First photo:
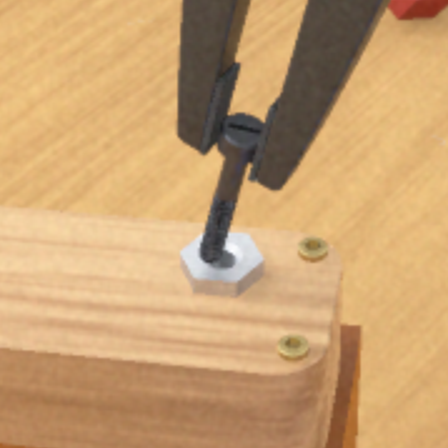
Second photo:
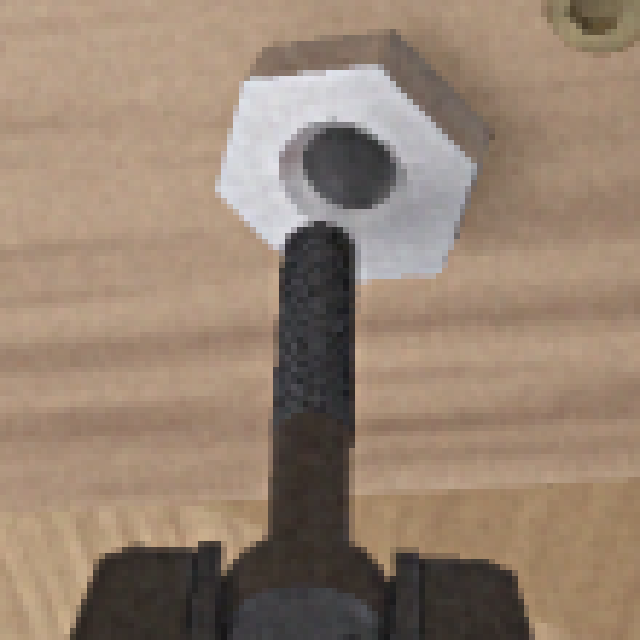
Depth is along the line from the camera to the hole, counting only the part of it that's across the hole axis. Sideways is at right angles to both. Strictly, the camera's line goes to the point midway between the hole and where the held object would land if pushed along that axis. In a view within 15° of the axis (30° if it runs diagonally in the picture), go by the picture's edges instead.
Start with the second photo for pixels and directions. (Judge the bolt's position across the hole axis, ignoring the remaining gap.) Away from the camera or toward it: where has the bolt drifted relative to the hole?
Away from it
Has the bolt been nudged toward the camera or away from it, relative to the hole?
Away from it
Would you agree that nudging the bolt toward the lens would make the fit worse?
No
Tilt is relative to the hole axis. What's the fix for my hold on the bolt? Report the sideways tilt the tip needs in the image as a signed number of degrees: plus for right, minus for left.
14°
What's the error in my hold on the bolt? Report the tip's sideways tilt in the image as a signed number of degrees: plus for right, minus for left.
-14°
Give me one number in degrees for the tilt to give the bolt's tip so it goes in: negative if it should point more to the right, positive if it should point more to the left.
-14°
